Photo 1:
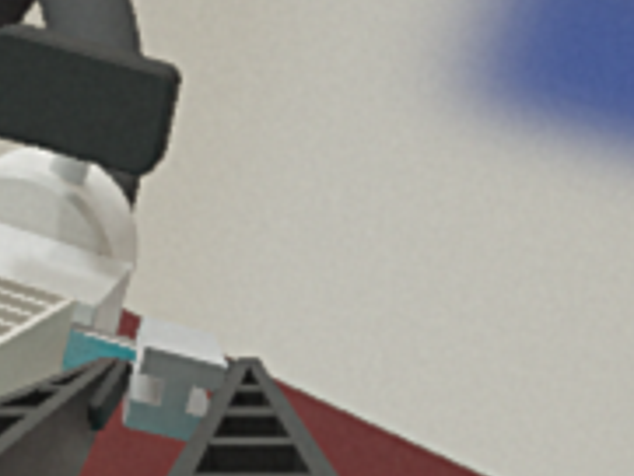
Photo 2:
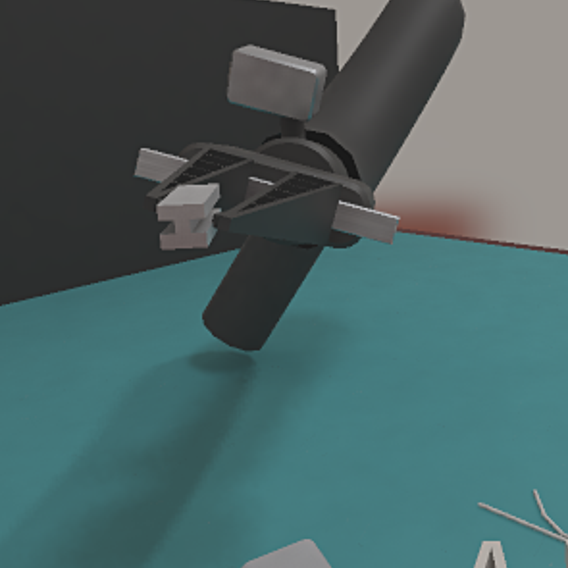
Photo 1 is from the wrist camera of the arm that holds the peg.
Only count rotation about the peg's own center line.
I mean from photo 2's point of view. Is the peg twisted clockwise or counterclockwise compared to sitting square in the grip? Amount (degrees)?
counterclockwise, 16 degrees
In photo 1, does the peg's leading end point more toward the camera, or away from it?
away
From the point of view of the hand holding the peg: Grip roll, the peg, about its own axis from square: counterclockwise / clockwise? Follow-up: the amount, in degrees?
clockwise, 16 degrees
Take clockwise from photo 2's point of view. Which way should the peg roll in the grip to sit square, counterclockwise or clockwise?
clockwise
